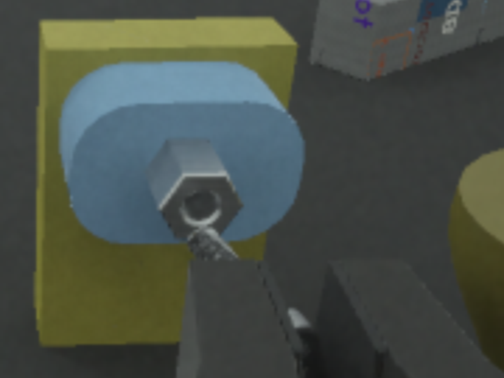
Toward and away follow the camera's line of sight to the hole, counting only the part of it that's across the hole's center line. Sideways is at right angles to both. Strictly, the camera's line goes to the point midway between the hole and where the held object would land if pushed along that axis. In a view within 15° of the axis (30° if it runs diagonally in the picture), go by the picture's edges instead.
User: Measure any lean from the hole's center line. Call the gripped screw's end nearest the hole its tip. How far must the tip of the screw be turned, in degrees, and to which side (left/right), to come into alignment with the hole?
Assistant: 10 degrees, right
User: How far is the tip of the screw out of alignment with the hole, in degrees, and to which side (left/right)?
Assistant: 10 degrees, left
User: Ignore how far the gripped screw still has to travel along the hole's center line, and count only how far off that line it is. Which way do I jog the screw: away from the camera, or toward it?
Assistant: away
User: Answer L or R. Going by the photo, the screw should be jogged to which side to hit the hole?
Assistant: R
